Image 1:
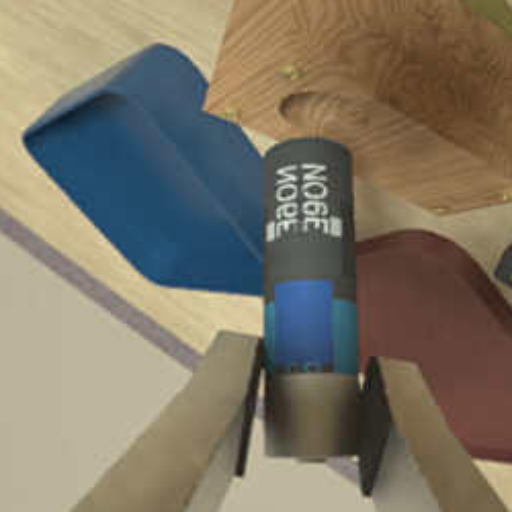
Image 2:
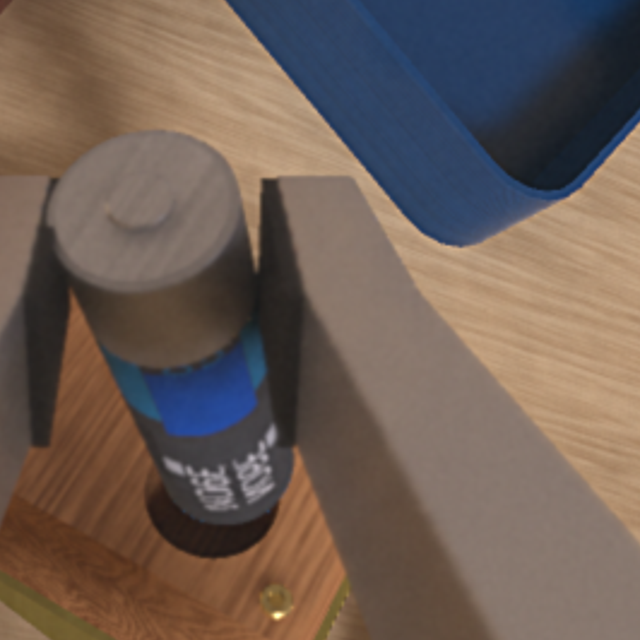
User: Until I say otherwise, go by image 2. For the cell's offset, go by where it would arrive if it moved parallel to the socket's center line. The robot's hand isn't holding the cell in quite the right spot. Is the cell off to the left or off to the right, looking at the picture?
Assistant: It's off to the right.
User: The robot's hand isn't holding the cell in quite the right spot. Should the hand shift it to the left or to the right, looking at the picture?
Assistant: It should shift it to the left.
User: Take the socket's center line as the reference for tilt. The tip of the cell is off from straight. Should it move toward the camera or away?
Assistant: toward
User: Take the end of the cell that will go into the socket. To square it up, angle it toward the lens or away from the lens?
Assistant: Toward the lens
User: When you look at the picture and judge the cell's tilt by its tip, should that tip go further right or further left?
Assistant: The tip should go further left.
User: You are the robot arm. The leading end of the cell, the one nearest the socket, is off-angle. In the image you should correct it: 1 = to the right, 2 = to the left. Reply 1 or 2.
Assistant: 2
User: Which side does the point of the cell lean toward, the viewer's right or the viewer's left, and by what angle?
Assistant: The viewer's right, 9.7°
